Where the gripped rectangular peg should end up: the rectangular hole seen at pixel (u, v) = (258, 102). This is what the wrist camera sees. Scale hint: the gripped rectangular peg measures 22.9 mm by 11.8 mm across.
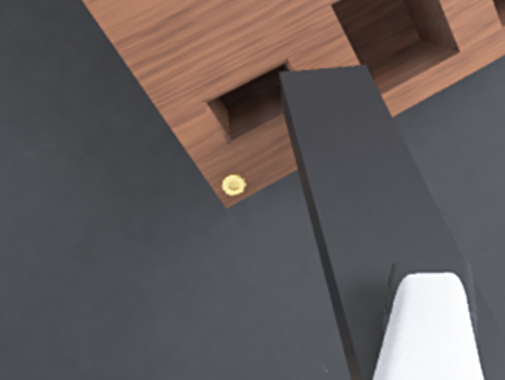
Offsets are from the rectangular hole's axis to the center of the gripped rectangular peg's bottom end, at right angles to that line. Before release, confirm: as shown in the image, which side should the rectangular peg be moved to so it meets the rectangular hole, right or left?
Left
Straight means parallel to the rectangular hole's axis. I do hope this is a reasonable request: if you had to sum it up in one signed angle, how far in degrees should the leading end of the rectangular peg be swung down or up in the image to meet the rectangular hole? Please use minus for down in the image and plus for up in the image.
-20°
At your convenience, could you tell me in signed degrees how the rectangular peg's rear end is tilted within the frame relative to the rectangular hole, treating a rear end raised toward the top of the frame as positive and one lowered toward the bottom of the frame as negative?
-20°
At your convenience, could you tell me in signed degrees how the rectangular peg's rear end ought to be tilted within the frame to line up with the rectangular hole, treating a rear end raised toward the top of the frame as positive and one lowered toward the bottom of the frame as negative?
+20°
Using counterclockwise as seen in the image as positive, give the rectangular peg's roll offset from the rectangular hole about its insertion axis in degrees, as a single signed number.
-22
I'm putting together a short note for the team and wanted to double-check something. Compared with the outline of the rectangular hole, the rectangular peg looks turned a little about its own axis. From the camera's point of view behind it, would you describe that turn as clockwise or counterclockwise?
Clockwise
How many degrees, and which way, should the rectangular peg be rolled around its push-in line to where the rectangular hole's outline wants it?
22° counterclockwise.
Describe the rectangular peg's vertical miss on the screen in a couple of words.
Too far up
